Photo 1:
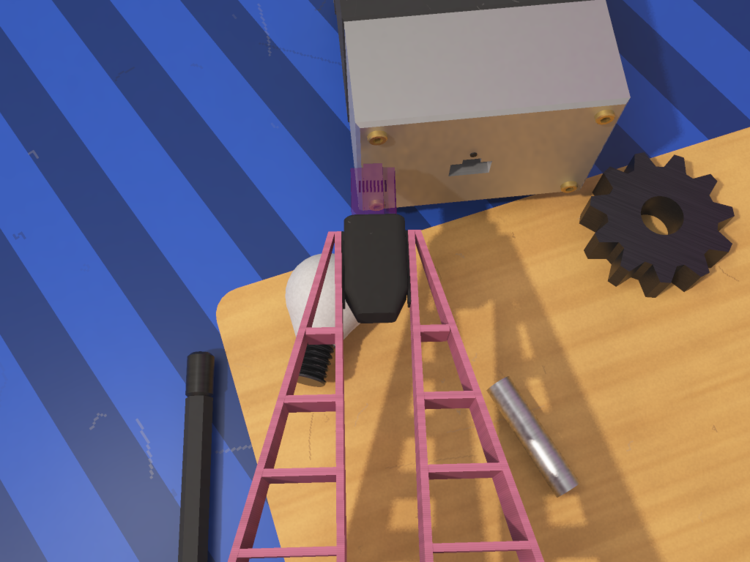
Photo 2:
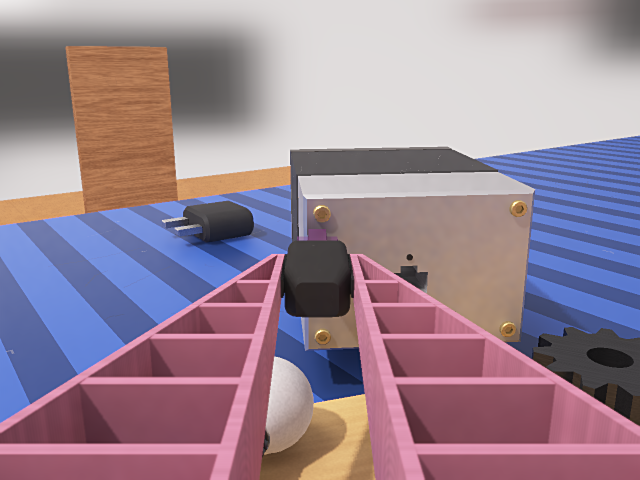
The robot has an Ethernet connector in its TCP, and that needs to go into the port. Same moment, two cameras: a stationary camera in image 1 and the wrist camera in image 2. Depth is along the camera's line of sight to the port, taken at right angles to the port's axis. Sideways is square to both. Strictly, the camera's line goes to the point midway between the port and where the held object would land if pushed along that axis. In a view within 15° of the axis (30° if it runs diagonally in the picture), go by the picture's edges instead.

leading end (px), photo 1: (372, 173)
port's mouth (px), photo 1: (469, 168)
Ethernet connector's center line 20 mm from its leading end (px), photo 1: (374, 242)
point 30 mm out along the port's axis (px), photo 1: (486, 265)
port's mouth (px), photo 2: (408, 283)
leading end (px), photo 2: (317, 247)
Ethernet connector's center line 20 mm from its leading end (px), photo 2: (317, 269)
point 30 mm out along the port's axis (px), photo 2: (434, 323)
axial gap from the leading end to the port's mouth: 6 mm
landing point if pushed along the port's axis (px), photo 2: (315, 241)
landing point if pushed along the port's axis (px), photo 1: (370, 153)
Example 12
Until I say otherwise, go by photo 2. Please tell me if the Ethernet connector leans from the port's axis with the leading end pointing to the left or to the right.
right
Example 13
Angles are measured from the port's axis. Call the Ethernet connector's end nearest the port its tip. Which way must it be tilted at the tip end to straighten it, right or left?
left
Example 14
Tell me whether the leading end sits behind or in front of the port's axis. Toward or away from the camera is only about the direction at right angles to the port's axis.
in front
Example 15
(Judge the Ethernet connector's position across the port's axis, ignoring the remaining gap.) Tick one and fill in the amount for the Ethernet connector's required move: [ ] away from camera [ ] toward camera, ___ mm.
Away from camera, 25 mm
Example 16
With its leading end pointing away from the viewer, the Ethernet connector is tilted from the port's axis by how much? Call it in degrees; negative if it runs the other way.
2
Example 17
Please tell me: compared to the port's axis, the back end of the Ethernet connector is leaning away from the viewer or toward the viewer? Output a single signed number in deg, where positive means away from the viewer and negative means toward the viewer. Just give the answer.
-2
